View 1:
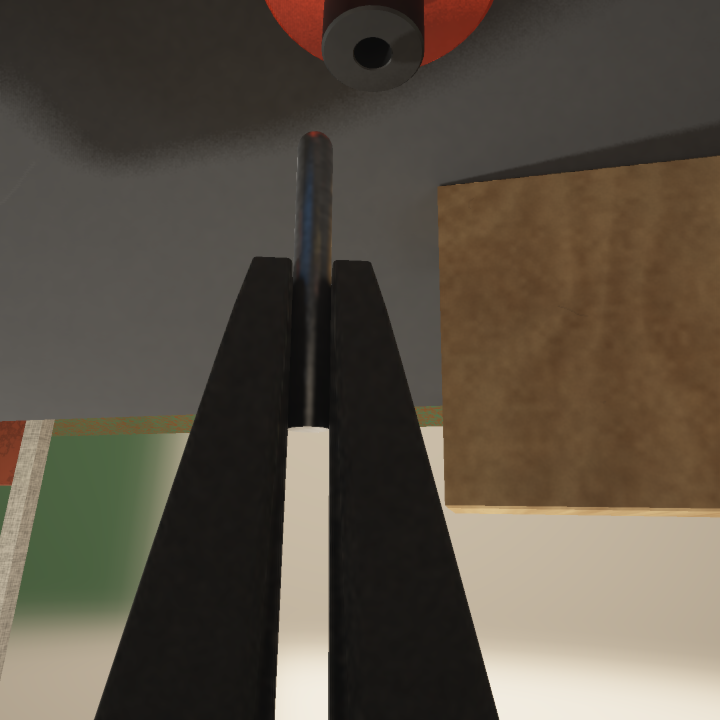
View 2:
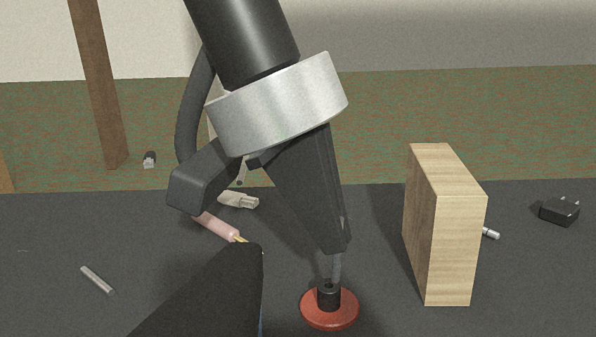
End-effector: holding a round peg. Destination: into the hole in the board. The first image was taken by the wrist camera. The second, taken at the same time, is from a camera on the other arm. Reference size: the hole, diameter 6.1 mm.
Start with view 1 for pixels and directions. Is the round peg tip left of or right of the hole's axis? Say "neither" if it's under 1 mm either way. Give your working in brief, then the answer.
Leading end at [315, 135], hole at [372, 54]
Gap along the axis ≈ 10.9 mm
Pushed straight in, it lands at [319, 82]
Its miss has a component of 52.5 px left
Scale that way ≈ 6.05 px/mm
Offset = 52.5 / 6.05 = 8.7 mm
So: Left
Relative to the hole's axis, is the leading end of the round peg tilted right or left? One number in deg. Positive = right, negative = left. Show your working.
Leading end at [315, 135]
30 mm back along its center line: [311, 306]
If it were straight, that would be at [305, 302]
The difference has a component of 6.2 px right
At about 6.79 px/mm, that's 6.2 / 6.79 = 0.9 mm
Its rear end leans asin(0.9 / 30) = 2° that way, so its leading end points left
So: -2
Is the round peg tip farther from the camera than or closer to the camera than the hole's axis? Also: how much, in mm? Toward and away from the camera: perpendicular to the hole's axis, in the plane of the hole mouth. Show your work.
View 1: leading end at [315, 135], hole at [372, 54]
View 2: leading end at [335, 282], hole at [328, 285]
Let g be the gap along the axis, d the offset away from view 1's camera, and s the offset to the right in view 1
s ≈ -8.7 mm
In view 1 it looks 11.9 mm out along the axis: 0.68 g + 0.73 d + 0.05 s = 11.9
In view 2 it looks 1.9 mm out along the axis: 0.77 g - 0.17 d + 0.62 s = 1.9
Solving: g = 11.0 mm, d = 6.7 mm
So: 6.7 mm farther
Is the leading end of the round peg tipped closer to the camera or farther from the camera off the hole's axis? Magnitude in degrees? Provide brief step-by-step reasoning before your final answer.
If it were straight, the round peg would be seen about 50° from end-on
It's seen about 52° from end-on
Its rear end leans 52 - 50 = 2° farther from the camera, so its leading end points closer to the camera
So: 2 degrees closer
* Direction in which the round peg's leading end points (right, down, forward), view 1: [0.00, -0.96, 0.28]
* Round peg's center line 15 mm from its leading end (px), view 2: [336, 263]
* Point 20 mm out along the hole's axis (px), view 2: [328, 261]
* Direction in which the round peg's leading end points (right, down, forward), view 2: [-0.02, 0.92, 0.40]
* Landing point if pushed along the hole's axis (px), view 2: [335, 295]
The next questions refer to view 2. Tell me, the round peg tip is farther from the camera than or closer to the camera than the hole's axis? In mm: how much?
10.1 mm closer
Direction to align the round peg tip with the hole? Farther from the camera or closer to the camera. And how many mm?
10.1 mm farther
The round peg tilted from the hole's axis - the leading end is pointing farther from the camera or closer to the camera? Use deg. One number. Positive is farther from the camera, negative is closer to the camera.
-1
